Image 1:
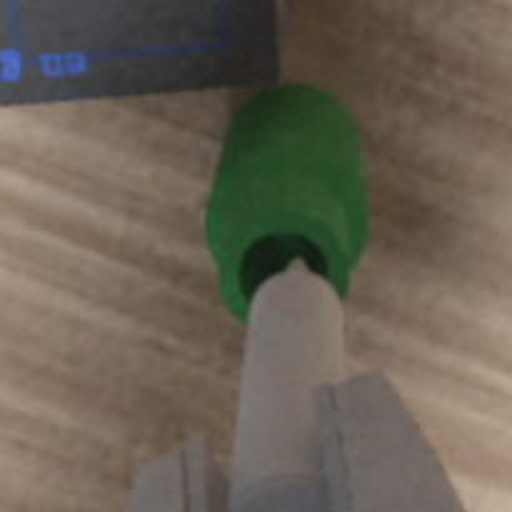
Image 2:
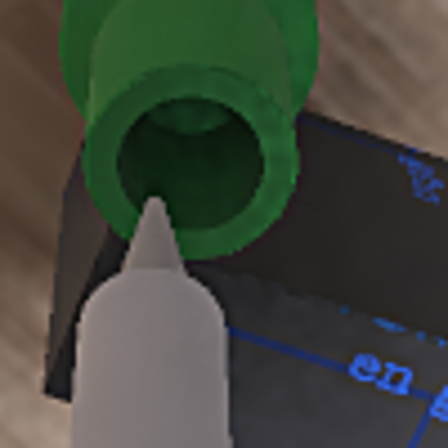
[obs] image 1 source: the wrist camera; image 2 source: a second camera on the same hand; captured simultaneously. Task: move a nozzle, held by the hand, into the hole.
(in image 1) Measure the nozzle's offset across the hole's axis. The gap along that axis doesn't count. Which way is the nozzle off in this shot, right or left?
It's off to the right.

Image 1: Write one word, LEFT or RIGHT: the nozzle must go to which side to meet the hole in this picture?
LEFT

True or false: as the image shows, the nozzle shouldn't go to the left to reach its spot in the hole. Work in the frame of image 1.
False

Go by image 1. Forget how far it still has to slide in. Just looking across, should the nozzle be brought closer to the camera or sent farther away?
farther away
